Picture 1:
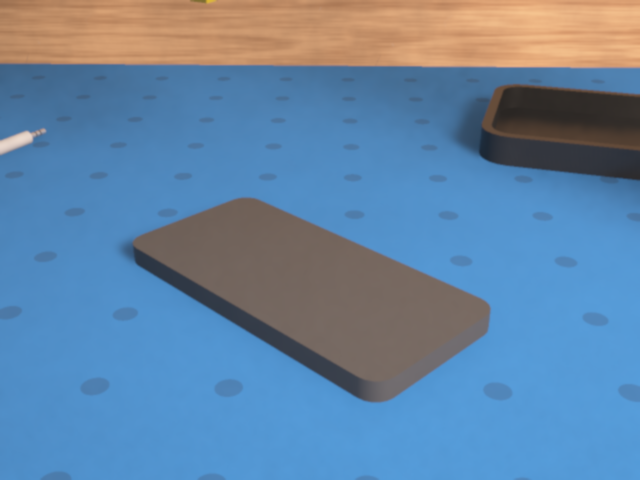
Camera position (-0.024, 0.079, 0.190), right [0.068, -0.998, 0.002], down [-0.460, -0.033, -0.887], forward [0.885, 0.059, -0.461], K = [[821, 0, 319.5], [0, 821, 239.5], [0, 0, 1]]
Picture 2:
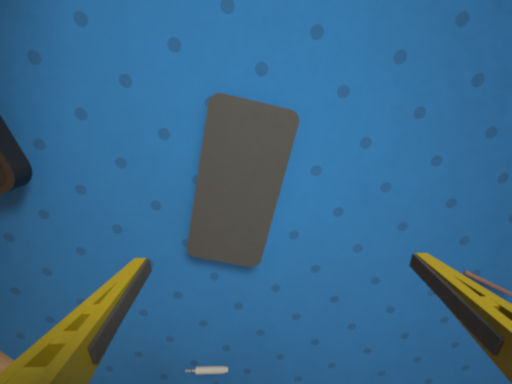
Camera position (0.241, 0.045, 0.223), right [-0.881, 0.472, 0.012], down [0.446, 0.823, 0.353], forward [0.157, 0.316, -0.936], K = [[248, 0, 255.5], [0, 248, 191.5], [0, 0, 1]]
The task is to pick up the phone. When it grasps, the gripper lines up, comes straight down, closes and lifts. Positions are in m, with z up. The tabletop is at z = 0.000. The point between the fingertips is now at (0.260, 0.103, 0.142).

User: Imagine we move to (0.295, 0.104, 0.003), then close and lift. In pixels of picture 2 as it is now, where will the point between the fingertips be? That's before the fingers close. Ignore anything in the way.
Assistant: (232, 186)

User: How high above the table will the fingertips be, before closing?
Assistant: 0.003 m

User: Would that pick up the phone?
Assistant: Yes
